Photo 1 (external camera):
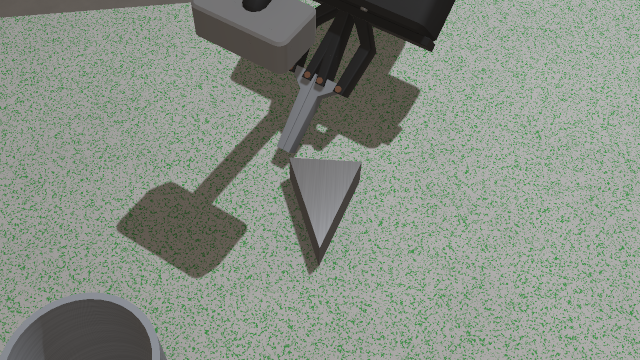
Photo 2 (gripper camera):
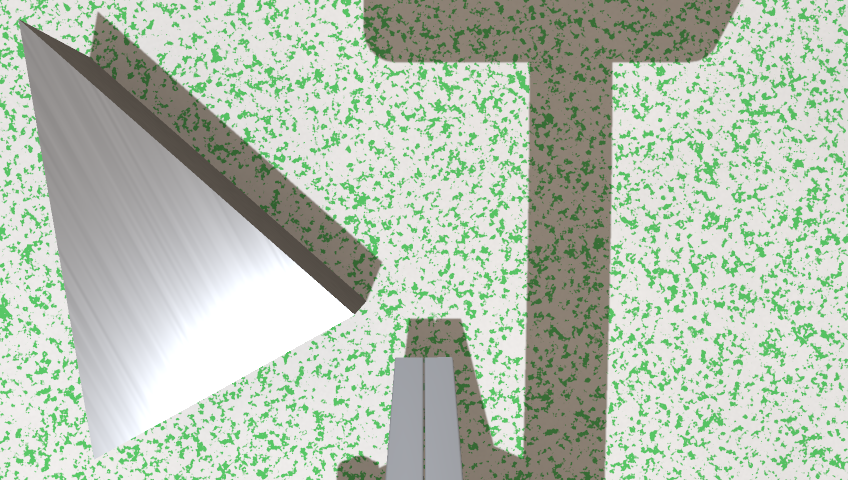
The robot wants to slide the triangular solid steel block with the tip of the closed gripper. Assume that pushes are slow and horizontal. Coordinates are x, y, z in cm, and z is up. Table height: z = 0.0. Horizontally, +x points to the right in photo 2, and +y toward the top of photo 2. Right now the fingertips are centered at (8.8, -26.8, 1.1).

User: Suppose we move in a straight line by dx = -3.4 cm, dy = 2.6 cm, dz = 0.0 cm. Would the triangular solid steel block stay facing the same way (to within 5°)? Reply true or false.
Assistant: false

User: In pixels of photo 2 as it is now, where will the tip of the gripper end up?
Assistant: (244, 237)

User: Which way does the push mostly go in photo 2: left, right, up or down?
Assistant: left

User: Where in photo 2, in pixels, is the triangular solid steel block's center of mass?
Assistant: (181, 262)

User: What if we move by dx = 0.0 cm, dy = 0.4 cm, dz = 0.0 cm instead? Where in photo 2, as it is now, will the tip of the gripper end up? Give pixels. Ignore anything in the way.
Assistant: (424, 351)
